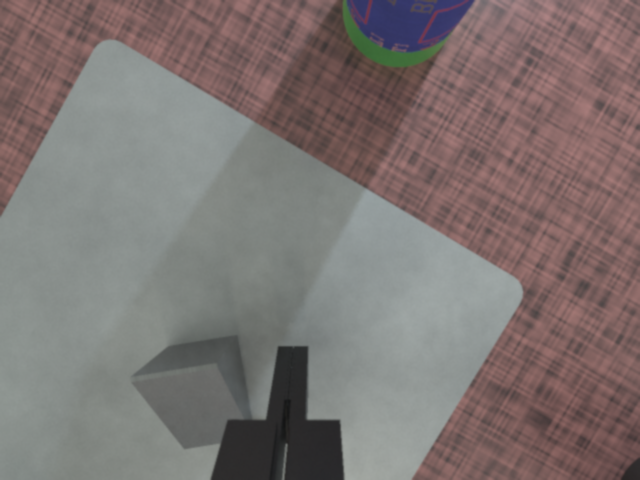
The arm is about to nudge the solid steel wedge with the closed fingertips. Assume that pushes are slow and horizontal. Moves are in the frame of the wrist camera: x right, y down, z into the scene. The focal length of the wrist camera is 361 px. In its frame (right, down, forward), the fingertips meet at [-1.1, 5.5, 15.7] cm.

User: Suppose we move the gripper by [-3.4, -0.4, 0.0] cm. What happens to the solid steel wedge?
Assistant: It slides, and turns counterclockwise by about 15° (seen from above).

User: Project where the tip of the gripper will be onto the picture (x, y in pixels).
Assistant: [215, 357]

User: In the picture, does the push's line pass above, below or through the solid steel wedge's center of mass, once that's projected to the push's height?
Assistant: Above it

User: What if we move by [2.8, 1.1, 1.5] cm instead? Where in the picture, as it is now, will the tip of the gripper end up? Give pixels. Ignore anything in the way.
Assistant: [355, 378]

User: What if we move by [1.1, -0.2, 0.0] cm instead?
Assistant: [318, 361]

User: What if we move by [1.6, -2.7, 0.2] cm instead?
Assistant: [331, 302]
